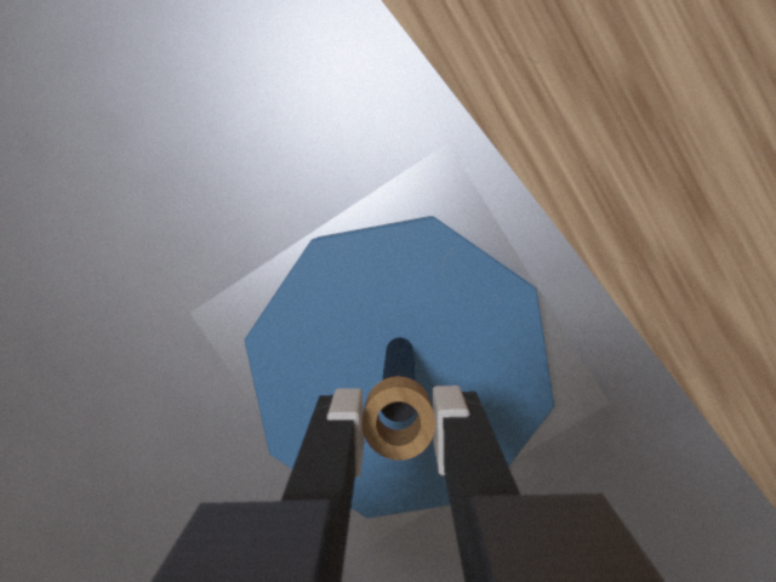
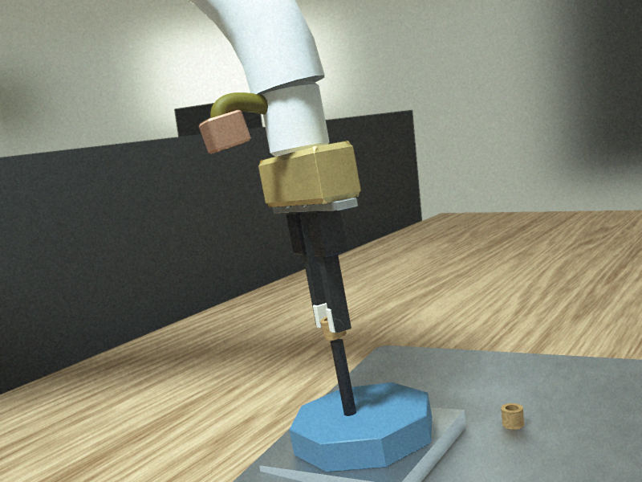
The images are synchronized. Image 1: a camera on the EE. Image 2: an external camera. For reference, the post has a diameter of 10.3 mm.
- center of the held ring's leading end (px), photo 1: [398, 409]
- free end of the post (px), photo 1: [398, 403]
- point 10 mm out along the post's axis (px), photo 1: [397, 416]
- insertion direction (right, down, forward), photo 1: [0.03, -0.14, 0.99]
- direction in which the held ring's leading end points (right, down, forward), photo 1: [0.01, -0.03, 1.00]
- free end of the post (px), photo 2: [336, 340]
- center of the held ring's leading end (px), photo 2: [336, 336]
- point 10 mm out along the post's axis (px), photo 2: [334, 328]
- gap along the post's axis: 3.9 mm
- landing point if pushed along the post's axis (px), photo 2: [336, 340]
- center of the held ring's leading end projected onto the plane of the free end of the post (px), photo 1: [398, 404]
